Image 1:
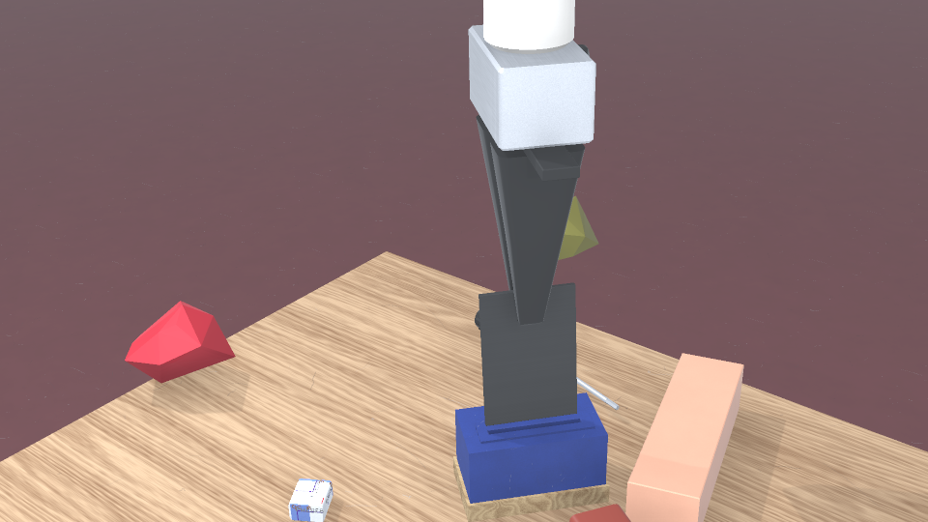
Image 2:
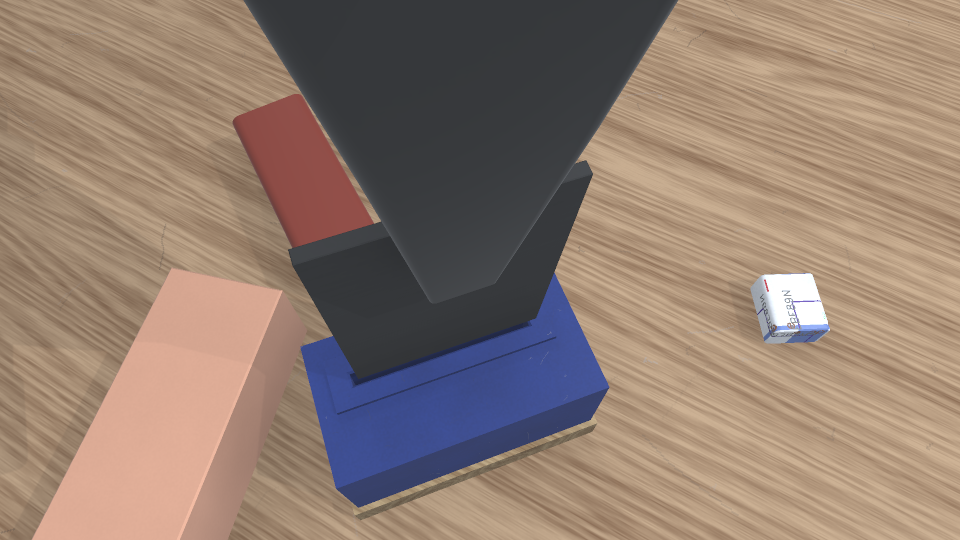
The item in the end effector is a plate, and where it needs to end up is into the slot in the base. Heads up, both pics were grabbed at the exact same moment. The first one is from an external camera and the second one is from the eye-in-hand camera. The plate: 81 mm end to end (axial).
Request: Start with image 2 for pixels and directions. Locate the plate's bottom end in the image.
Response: [447, 343]
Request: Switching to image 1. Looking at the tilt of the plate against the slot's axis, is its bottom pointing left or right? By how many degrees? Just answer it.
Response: right, 2°
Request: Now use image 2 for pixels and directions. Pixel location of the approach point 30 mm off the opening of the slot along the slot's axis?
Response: [434, 305]
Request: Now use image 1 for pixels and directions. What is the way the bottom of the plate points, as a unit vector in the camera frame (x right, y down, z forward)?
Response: [0.05, 0.93, 0.37]
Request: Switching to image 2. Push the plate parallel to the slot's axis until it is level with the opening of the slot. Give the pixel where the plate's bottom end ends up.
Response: [448, 349]
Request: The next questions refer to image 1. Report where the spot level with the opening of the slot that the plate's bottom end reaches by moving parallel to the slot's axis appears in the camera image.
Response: [531, 425]
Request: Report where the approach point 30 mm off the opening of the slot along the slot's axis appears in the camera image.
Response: [535, 382]
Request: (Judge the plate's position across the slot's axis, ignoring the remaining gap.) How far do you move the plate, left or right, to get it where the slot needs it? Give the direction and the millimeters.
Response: 2.2 mm right
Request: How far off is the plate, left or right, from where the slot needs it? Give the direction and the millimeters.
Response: 2.2 mm left
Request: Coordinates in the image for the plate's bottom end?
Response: [531, 418]
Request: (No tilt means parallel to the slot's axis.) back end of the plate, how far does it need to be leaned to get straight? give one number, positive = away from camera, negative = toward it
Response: -6°
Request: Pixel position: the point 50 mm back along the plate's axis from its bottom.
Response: [528, 340]
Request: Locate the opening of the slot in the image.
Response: [535, 425]
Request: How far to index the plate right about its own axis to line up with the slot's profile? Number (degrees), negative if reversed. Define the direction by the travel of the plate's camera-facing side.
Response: 0
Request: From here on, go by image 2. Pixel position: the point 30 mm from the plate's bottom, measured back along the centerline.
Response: [447, 309]
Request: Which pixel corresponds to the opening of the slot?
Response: [440, 348]
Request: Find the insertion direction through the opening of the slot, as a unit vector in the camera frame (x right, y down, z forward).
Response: [0.00, 0.47, 0.88]
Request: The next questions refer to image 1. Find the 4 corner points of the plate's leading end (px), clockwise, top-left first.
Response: [484, 423], [575, 411], [577, 413], [486, 426]
